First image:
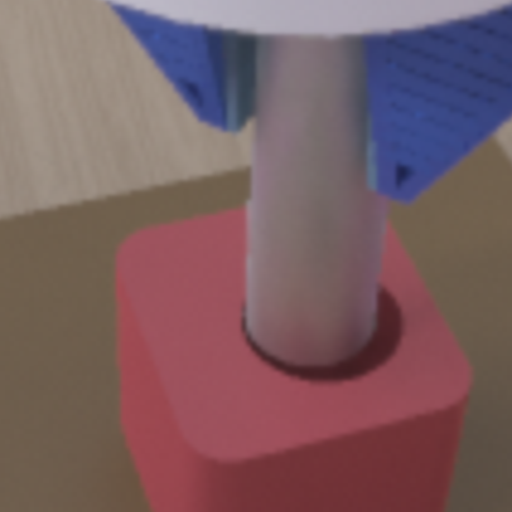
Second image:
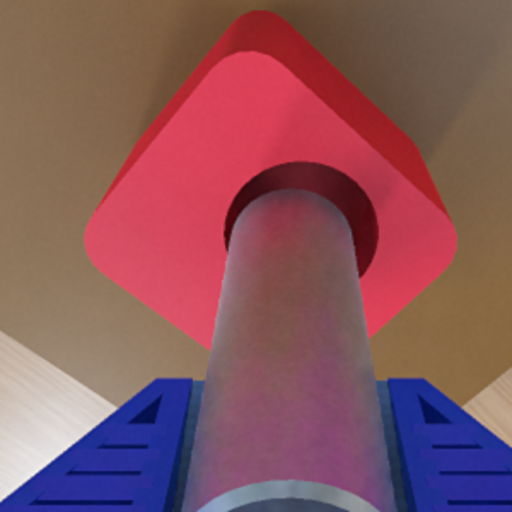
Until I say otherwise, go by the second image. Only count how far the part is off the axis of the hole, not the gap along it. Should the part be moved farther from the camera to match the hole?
No
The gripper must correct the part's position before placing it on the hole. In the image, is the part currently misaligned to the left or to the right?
To the left
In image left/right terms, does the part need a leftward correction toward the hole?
No
